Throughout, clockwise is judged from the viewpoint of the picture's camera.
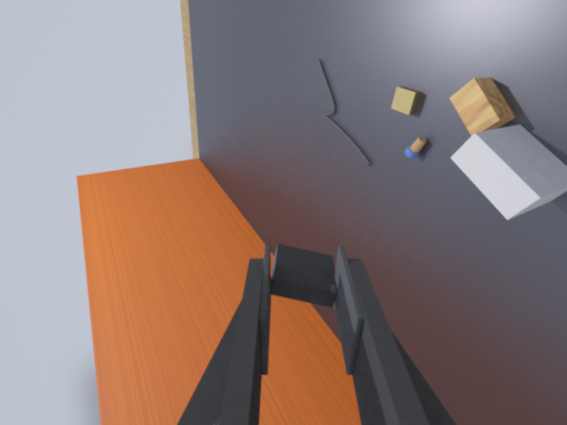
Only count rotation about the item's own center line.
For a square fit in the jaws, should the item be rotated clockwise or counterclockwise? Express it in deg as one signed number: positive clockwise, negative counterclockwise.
-13
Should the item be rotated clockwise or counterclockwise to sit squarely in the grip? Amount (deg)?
13 degrees counterclockwise
